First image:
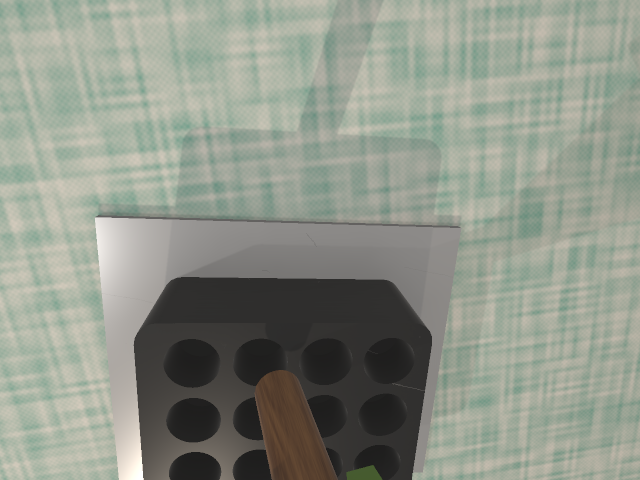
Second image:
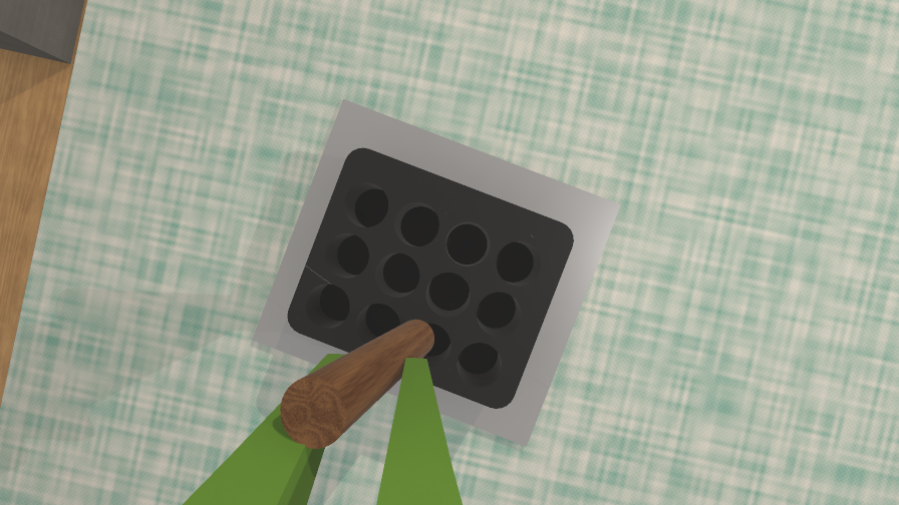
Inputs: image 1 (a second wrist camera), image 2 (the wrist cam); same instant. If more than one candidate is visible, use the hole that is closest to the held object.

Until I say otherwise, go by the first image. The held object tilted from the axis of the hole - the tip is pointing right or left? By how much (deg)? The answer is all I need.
9 degrees left
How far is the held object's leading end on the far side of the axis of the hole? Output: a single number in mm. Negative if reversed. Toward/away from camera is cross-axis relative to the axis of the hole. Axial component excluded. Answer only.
+4
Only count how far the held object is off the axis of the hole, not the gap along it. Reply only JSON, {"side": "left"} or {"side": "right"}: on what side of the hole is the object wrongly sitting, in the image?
{"side": "right"}
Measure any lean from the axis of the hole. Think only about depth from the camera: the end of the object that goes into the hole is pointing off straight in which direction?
Away from the camera
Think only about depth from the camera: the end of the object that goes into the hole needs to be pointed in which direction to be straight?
Toward the camera
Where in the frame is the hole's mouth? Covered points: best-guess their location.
x=260, y=362
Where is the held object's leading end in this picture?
x=277, y=390
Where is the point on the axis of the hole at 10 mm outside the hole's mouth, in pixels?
x=259, y=379
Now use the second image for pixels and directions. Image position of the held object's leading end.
x=416, y=338
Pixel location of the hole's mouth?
x=428, y=345
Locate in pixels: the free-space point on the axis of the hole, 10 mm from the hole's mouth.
x=427, y=350
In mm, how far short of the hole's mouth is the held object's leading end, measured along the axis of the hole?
12 mm
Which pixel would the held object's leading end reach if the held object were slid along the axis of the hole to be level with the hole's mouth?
x=418, y=332
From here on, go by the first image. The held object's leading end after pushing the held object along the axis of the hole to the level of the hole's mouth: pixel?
x=277, y=371
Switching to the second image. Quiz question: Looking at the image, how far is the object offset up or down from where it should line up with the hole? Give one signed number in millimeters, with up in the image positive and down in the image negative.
+6 mm
